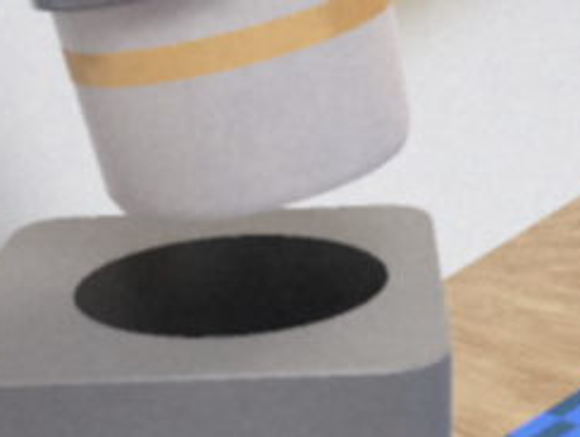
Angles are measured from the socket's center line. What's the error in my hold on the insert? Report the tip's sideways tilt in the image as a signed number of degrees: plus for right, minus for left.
9°

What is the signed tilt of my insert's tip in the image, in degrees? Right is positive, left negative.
9°

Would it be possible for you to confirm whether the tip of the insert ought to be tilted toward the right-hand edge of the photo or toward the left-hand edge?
It ought to be tilted toward the left-hand edge.

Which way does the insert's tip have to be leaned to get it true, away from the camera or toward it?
Toward

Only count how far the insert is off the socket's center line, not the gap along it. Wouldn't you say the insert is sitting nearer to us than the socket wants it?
Yes

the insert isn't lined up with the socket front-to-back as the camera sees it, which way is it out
forward, toward the camera

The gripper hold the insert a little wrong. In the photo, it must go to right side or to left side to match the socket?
Left side

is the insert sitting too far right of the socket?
yes
